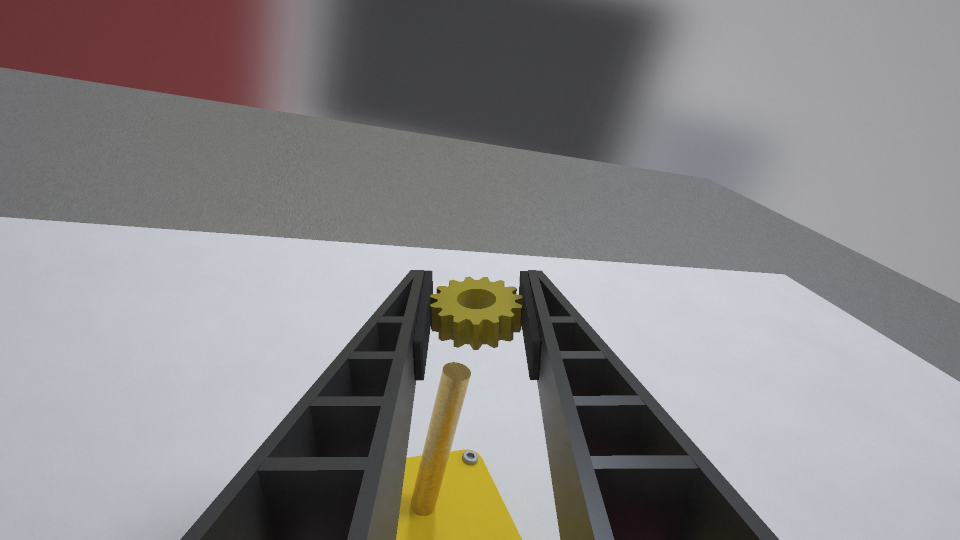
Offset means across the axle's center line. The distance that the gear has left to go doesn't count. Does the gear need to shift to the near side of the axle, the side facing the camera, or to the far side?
near

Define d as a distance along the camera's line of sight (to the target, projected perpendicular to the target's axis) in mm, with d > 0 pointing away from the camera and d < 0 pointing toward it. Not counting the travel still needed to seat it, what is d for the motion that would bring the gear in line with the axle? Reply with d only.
-2.9

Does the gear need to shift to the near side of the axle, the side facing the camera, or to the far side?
near

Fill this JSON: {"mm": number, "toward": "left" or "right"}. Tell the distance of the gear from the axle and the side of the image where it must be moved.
{"mm": 1.9, "toward": "left"}

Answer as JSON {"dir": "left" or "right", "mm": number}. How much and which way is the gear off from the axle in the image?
{"dir": "right", "mm": 1.9}

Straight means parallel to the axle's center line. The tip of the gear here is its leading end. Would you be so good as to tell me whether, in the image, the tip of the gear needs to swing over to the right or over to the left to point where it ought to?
It needs to swing 12° over to the left.

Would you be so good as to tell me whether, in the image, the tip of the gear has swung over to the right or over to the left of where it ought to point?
It has swung 12° over to the right.

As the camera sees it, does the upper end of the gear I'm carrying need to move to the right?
Yes

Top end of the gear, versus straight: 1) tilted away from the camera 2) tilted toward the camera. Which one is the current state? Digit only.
2

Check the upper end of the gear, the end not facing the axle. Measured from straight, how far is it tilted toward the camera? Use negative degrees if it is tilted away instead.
4°
